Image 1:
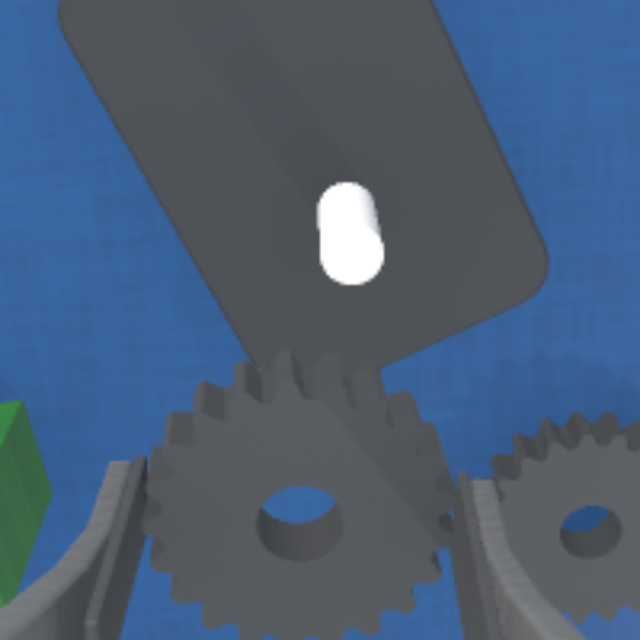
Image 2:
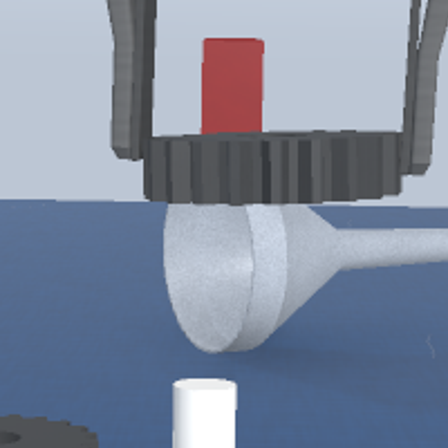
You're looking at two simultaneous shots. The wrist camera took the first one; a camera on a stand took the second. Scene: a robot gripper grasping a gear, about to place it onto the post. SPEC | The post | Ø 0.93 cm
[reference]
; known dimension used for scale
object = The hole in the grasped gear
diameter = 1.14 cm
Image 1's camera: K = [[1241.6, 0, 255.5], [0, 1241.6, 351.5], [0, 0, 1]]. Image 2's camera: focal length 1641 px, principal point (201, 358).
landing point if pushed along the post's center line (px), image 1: (297, 403)

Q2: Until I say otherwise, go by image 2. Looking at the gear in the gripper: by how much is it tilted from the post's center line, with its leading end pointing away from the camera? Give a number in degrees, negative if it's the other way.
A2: -1

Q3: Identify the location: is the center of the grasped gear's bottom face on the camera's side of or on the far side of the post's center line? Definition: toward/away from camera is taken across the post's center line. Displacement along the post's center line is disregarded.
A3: far side

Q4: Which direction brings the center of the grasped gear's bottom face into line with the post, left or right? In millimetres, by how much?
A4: 10 mm left

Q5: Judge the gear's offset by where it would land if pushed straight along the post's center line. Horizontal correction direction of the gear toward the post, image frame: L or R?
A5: L
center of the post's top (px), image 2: (205, 384)
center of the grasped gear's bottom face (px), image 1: (297, 487)
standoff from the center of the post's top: 26 mm
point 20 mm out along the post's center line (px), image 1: (358, 304)
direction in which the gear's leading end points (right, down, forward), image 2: [0.02, 0.99, 0.17]
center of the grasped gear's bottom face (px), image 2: (272, 195)
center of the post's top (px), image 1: (352, 254)
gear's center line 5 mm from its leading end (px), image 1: (298, 506)
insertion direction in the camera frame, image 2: [-0.02, 0.98, 0.19]
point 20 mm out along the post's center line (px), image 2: (207, 249)
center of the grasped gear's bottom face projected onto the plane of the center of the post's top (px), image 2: (268, 355)
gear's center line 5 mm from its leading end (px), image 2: (271, 163)

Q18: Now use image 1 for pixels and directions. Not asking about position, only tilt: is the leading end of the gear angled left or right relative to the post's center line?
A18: left

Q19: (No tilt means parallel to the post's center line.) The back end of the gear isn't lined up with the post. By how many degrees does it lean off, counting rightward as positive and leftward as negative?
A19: +2°

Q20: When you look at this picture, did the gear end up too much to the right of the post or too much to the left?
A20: left

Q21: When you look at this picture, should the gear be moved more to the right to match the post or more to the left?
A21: right
